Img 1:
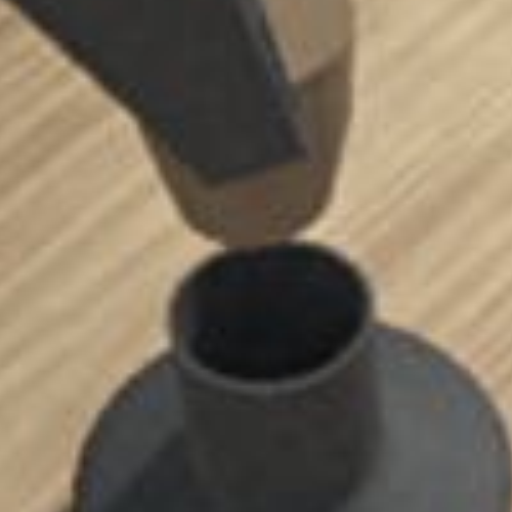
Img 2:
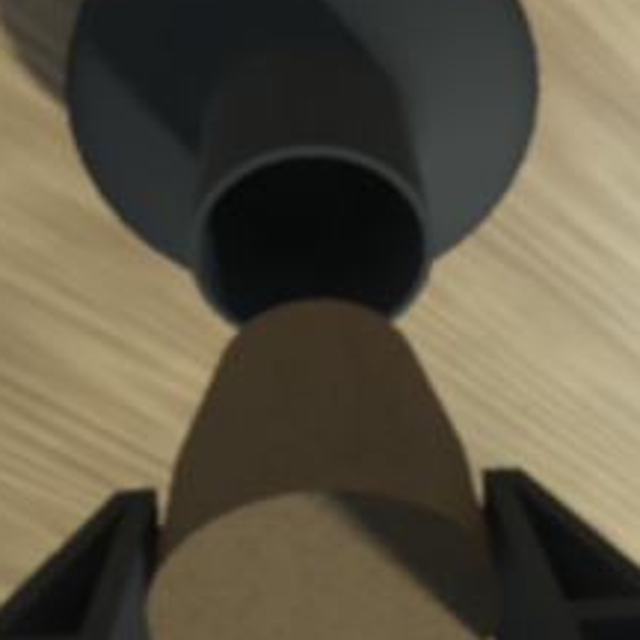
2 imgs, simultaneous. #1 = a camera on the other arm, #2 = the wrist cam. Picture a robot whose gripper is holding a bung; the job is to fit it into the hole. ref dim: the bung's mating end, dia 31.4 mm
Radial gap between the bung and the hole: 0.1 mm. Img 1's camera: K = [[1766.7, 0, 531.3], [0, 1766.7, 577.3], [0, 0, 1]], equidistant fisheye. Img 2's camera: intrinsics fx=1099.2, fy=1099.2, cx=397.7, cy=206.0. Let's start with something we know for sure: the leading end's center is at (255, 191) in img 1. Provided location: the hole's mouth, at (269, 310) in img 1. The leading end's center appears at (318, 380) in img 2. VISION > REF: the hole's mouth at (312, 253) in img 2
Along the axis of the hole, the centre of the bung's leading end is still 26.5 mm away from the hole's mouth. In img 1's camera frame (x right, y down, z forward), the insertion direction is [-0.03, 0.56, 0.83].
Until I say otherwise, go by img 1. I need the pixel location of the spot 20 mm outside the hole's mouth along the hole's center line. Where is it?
(258, 222)
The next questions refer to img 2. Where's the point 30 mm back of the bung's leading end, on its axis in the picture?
(325, 589)
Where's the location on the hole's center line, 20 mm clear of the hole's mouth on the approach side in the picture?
(316, 345)
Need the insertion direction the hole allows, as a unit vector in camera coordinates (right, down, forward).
[-0.09, -0.53, 0.84]
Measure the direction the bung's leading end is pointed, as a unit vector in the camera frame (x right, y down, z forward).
[-0.09, -0.53, 0.84]
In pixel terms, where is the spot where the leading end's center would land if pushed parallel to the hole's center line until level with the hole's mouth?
(313, 253)
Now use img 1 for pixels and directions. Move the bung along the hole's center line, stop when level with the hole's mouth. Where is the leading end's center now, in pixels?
(269, 310)
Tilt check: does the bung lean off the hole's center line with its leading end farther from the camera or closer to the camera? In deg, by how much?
0°
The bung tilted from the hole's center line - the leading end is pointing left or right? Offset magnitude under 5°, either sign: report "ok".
ok
